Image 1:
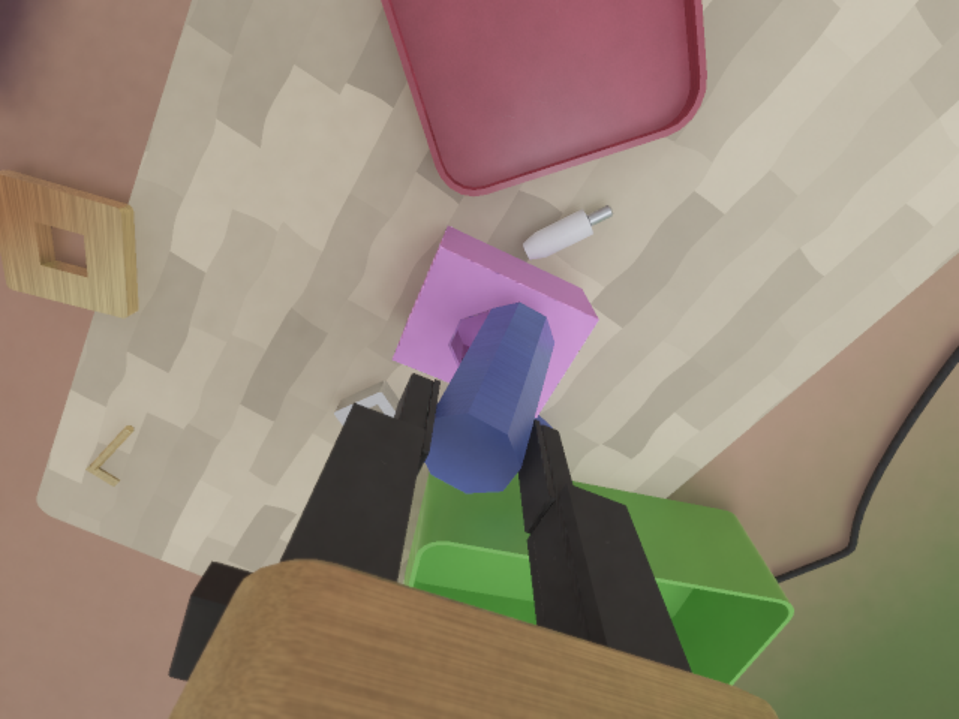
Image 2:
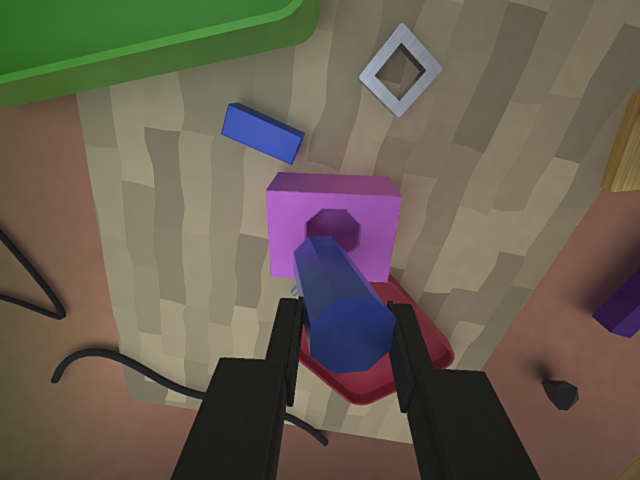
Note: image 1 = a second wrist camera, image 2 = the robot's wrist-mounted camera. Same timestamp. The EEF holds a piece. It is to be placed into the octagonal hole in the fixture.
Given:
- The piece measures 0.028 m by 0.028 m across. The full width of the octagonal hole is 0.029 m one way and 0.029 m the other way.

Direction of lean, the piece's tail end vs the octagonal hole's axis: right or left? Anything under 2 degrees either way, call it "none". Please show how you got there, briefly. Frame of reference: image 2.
Leading end at [319, 260]
50 mm back along its center line: [339, 307]
If it were straight, that would be at [313, 326]
The difference has a component of 25.0 px right
At about 2.57 px/mm, that's 25.0 / 2.57 = 9.7 mm
Its tail end leans asin(9.7 / 50) = 11° that way, so its leading end points left
Final answer: right
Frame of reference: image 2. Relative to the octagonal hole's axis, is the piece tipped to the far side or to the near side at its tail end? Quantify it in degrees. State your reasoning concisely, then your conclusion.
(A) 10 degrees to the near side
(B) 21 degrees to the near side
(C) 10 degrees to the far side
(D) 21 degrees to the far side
Leading end at [319, 260]
50 mm back along its center line: [339, 307]
If it were straight, that would be at [313, 326]
The difference has a component of 17.5 px to the near side
At about 1.97 px/mm, that's 17.5 / 1.97 = 8.9 mm
Its tail end leans asin(8.9 / 50) = 10° that way, so its leading end points to the far side
Final answer: A
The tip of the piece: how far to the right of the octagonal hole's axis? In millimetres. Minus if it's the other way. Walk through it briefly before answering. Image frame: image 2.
Leading end at [319, 260], octagonal hole at [332, 234]
Gap along the axis ≈ 8.1 mm
Pushed straight in, it lands at [319, 253]
Its miss has a component of 12.1 px left
Scale that way ≈ 1.78 px/mm
Offset = 12.1 / 1.78 = 6.8 mm
Final answer: -6.8
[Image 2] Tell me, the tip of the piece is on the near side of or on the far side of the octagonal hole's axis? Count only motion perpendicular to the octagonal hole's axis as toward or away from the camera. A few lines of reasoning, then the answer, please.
Image 2: leading end at [319, 260], octagonal hole at [332, 234]
Image 1: leading end at [516, 336], octagonal hole at [487, 346]
Let g be the gap along the axis, d the offset away from image 2's camera, and s the offset to the right in image 2
s ≈ -6.8 mm
In image 2 it looks 14.4 mm out along the axis: 0.44 g + 0.9 d + 0.04 s = 14.4
In image 1 it looks -3.9 mm out along the axis: 0.44 g - 0.81 d - 0.39 s = -3.9
Solving: g = 8.0 mm, d = 12.4 mm
Final answer: far side
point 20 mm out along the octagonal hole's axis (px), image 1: [487, 369]
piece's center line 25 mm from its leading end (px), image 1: [502, 370]
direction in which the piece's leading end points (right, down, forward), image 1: [0.26, -0.52, 0.81]
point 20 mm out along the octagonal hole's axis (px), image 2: [332, 252]
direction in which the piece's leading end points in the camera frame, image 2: [-0.16, -0.29, 0.94]
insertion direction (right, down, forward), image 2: [0.04, -0.46, 0.89]
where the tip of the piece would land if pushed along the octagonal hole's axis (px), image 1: [515, 328]
